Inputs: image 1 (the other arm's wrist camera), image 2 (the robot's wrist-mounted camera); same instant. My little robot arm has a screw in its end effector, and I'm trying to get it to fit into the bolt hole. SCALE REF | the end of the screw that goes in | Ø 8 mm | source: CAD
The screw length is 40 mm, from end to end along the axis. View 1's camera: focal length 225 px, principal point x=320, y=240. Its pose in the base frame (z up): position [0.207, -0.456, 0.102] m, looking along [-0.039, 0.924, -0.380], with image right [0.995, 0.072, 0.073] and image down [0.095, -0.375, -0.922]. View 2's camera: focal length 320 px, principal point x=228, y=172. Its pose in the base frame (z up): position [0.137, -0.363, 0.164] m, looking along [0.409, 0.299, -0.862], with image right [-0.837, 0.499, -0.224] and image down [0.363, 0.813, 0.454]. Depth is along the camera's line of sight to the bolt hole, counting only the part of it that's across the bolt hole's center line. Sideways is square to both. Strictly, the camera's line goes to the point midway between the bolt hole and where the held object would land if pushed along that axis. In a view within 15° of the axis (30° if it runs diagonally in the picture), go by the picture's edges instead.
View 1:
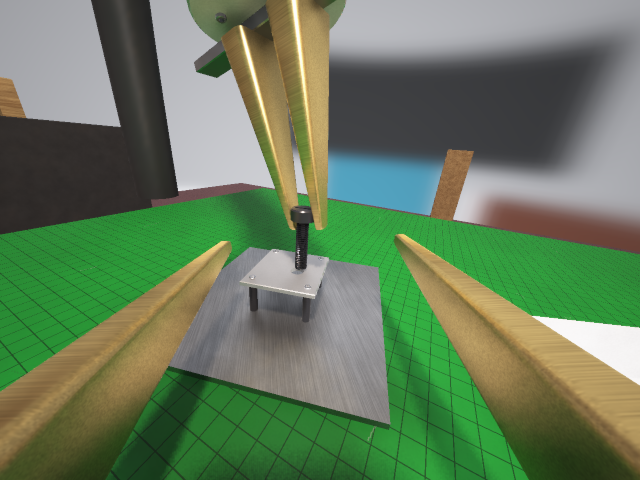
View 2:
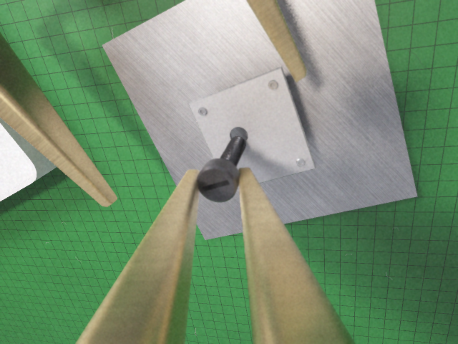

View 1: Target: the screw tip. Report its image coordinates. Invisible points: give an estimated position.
x=300, y=267

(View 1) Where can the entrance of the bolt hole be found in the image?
x=297, y=270

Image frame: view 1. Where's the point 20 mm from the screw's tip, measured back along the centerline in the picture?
x=302, y=239

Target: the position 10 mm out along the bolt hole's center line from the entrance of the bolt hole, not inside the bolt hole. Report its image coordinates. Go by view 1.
x=297, y=257

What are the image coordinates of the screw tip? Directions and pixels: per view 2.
x=238, y=143

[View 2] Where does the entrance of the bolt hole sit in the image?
x=238, y=135

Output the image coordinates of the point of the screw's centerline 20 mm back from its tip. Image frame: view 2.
x=228, y=161

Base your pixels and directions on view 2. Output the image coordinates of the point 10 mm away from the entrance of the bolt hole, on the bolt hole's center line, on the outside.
x=234, y=144

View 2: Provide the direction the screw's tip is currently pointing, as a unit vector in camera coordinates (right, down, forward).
[0.22, -0.45, 0.86]

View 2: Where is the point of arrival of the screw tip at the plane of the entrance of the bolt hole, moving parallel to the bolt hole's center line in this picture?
x=238, y=142

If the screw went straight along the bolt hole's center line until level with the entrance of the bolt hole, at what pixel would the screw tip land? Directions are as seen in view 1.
x=300, y=268

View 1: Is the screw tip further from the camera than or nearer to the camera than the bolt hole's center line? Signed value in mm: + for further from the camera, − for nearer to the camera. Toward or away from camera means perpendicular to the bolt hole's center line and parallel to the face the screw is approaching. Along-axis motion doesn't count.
2.6

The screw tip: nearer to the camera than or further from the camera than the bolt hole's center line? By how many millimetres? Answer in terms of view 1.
2.6 mm further

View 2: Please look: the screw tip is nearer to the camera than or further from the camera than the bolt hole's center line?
further

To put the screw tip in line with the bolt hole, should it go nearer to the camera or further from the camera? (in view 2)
nearer
